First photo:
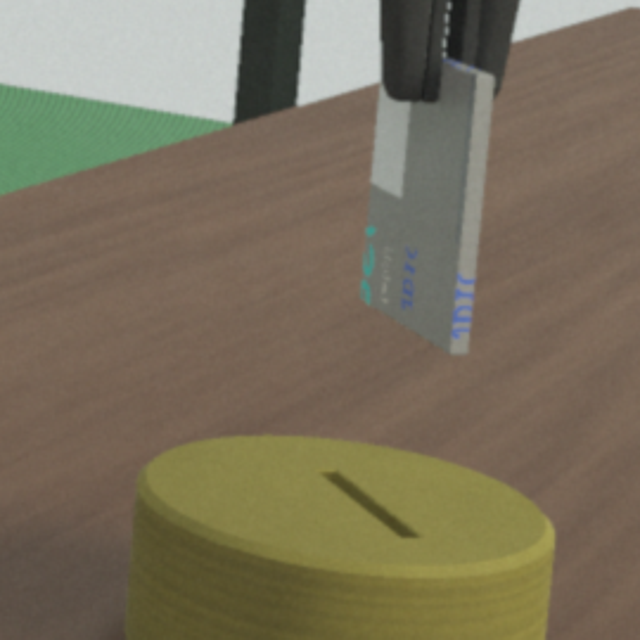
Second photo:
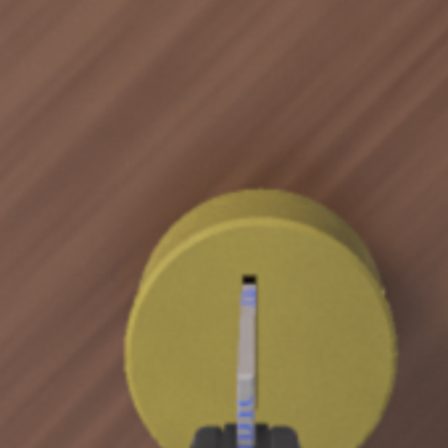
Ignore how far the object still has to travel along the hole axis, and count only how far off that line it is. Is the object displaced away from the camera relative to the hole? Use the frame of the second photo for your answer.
No
